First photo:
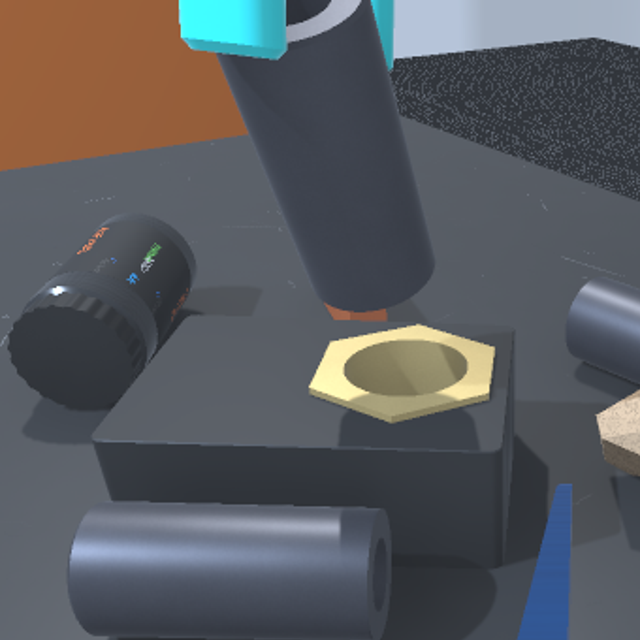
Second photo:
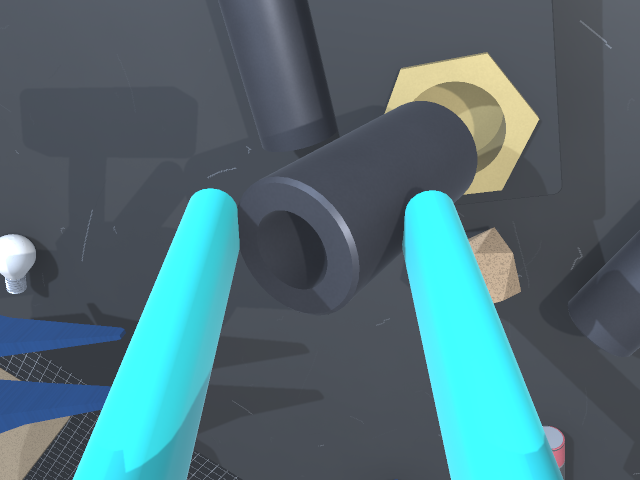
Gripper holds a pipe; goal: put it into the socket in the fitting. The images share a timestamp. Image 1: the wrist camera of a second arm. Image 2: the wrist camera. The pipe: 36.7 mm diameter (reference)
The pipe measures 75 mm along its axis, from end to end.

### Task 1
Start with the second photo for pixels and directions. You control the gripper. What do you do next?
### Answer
Swing the pipe's back end 21° right, pivoting on its tip. Shift the pipe 8.9 mm right and 4.0 mm away from the camera. Then push it straight in.
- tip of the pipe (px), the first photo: (372,267)
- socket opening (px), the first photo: (406,366)
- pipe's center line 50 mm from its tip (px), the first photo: (320,107)
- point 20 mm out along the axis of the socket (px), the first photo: (401,307)
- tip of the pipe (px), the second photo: (424,155)
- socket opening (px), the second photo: (452,132)
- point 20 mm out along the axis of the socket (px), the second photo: (451,151)
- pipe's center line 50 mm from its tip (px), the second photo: (346,211)
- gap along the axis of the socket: 35.6 mm
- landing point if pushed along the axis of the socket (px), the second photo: (430,119)
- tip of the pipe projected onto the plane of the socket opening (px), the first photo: (383,376)

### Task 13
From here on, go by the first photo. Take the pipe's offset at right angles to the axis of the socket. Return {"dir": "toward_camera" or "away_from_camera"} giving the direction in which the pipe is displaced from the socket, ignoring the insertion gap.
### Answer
{"dir": "toward_camera"}

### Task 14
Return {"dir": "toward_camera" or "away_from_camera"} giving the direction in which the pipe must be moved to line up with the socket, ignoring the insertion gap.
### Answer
{"dir": "away_from_camera"}

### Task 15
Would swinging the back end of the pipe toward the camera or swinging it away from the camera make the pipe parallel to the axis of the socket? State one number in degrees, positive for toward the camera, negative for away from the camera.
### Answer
-18
